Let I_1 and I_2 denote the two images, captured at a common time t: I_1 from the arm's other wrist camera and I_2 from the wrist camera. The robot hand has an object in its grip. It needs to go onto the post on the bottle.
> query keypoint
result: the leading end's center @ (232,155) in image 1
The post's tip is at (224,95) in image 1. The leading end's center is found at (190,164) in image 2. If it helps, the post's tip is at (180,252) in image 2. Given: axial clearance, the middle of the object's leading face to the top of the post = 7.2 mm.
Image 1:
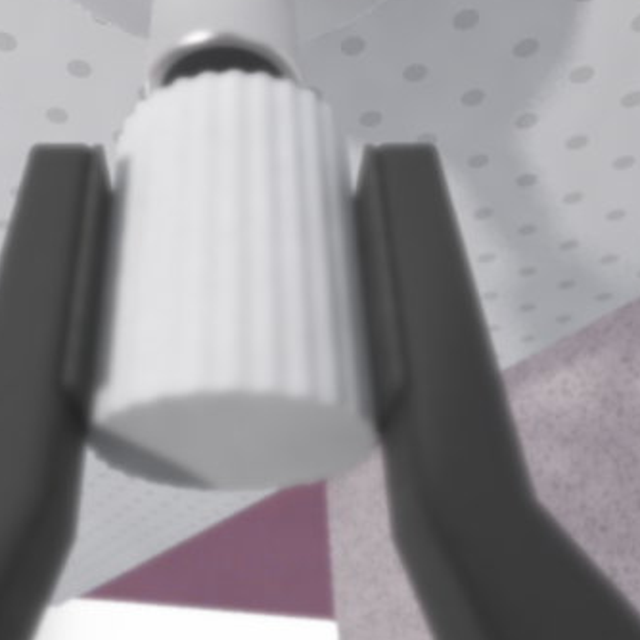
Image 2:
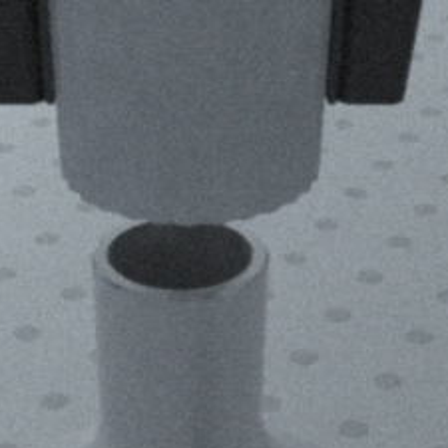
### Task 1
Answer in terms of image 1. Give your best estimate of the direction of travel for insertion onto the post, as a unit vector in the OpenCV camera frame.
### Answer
[0.00, -0.83, 0.55]
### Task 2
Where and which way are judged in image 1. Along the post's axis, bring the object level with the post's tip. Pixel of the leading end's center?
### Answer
(233,94)
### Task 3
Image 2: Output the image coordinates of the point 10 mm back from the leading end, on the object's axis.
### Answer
(190,25)
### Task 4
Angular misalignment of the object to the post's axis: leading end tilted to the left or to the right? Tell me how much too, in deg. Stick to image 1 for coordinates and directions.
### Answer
0°
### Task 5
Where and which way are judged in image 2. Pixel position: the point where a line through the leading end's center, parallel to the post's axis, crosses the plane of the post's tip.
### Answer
(190,252)
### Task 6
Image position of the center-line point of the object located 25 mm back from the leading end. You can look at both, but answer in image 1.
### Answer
(232,440)
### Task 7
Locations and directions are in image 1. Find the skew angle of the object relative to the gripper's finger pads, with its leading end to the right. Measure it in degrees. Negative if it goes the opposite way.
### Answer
0
